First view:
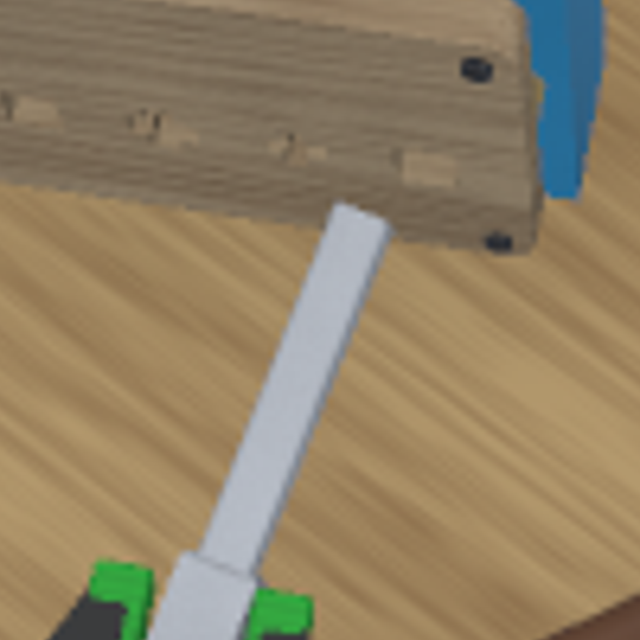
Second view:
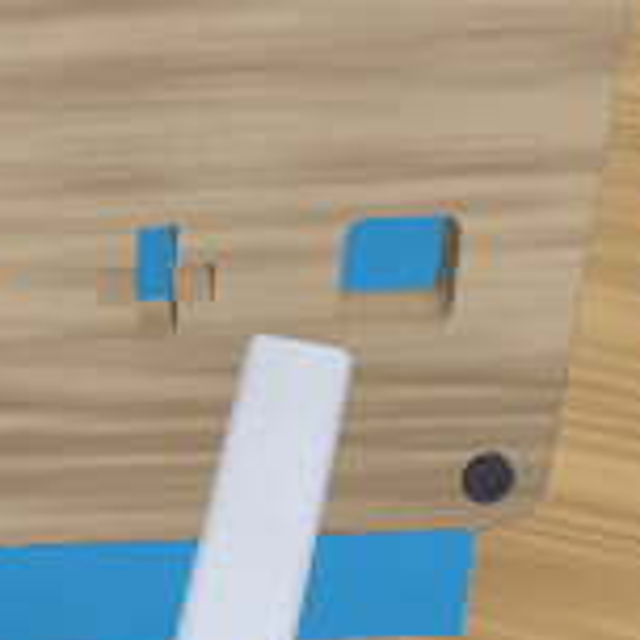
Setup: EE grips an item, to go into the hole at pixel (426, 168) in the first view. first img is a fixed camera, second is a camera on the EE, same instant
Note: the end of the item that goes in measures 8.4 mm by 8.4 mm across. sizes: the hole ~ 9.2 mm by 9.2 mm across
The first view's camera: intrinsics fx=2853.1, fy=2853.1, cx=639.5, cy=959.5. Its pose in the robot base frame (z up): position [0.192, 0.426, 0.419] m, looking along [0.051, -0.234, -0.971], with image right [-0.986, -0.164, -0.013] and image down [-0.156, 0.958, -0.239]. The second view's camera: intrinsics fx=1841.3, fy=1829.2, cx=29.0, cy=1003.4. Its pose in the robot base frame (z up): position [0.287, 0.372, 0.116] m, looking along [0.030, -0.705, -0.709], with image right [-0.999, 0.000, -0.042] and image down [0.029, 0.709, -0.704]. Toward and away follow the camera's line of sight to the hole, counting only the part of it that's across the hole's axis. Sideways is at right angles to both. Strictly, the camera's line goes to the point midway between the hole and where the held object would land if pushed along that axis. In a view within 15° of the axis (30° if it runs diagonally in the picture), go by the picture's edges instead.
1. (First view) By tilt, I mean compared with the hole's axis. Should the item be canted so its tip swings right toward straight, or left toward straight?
Left
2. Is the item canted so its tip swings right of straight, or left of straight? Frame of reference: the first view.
Right
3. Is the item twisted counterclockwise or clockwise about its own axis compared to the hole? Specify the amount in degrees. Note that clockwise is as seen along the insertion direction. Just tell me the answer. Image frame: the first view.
4.7° clockwise
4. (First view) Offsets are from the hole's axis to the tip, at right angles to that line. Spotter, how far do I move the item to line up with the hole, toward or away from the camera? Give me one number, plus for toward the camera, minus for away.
+7.3 mm
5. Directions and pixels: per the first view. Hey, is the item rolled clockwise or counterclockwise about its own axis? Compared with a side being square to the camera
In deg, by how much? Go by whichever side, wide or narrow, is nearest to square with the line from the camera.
Can't tell exactly from this view: probably between 31.0° clockwise and 20.0° counterclockwise. I'd look again from closer, or from another side.
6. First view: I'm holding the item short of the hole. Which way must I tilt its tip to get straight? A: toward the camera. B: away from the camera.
B
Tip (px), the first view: (365,215)
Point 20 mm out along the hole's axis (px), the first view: (400,295)
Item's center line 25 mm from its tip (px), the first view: (300,378)
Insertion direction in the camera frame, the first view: [0.16, -0.96, 0.23]
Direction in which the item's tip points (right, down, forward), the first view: [0.38, -0.92, -0.11]
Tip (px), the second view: (294,381)
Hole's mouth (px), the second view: (398,275)
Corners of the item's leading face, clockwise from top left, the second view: (248,332), (355,350), (339,427), (237,409)
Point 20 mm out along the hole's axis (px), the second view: (438,393)
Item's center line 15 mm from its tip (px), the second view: (261,526)
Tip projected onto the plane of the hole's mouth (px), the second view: (287,348)
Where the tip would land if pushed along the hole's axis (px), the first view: (372,180)
